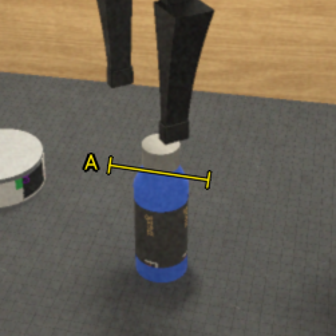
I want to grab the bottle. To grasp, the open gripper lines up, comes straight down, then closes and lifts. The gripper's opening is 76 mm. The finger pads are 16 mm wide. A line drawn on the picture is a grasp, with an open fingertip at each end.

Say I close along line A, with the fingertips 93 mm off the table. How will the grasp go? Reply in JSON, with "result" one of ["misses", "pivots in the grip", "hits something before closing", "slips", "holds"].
{"result": "holds"}
